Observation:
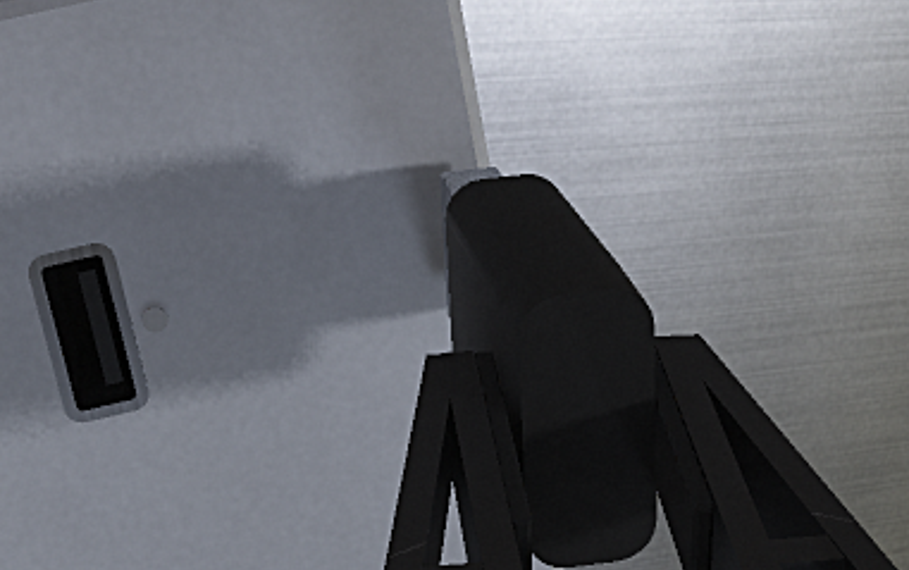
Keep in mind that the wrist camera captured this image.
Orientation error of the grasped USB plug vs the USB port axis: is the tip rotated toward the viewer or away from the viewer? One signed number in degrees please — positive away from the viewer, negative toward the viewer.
-2

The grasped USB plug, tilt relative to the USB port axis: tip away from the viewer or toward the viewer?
Toward

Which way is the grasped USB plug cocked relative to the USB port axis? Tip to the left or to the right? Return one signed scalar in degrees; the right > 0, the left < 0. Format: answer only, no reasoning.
-1

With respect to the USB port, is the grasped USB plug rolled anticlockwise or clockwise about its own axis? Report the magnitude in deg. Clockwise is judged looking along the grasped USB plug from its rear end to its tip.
7° clockwise

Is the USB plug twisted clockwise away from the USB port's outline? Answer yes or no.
Yes
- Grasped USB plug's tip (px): x=471, y=242
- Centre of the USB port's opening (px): x=89, y=334
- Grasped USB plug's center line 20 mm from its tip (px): x=532, y=339
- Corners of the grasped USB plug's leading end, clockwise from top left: x=439, y=171, x=497, y=165, x=502, y=310, x=446, y=316
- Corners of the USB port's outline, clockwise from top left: x=39, y=268, x=101, y=253, x=137, y=398, x=77, y=412
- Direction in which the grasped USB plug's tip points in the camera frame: [-0.14, -0.32, 0.94]
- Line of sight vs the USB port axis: 20°
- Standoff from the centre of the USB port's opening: 2.4 mm
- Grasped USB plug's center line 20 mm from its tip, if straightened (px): x=526, y=331
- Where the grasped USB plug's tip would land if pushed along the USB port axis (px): x=465, y=232
